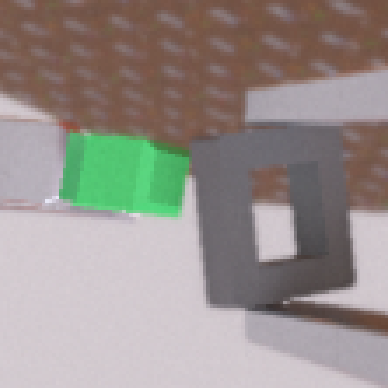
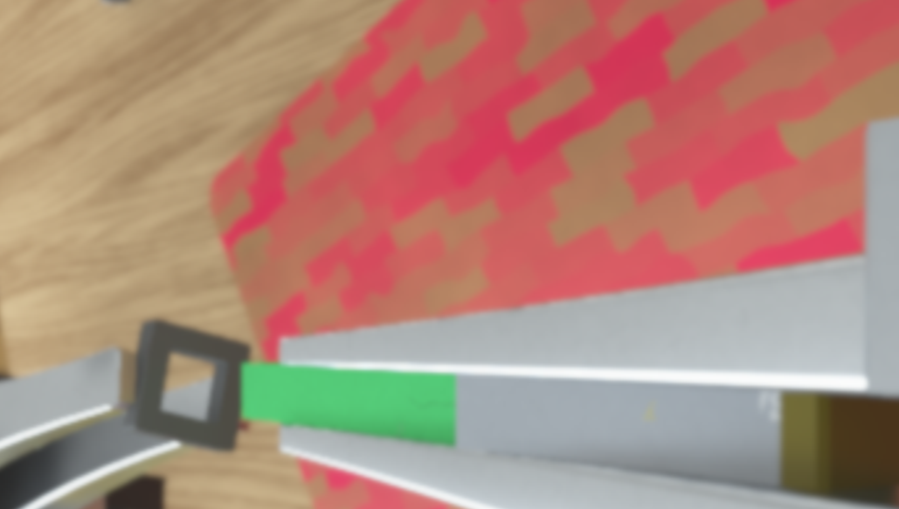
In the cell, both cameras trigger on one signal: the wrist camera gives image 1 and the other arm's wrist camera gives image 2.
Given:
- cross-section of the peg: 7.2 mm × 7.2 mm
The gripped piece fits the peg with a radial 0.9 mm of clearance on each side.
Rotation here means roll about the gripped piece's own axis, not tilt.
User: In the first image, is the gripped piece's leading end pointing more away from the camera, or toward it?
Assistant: away
